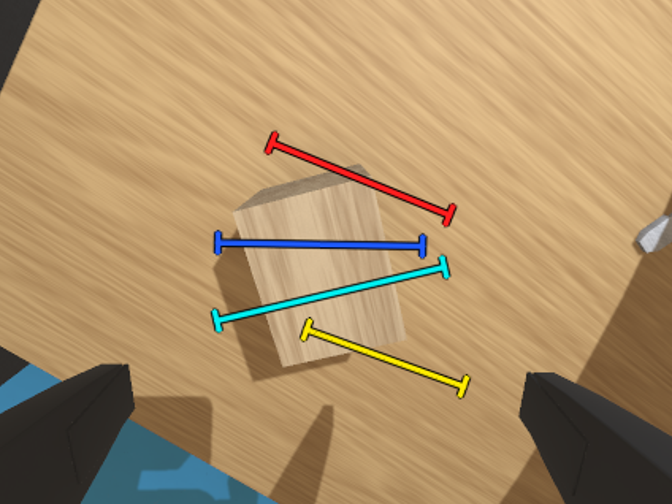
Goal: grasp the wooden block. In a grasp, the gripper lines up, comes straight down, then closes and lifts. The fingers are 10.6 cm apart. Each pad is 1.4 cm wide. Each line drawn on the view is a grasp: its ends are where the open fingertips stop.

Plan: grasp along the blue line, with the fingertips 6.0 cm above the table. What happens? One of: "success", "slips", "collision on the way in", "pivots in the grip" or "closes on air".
success
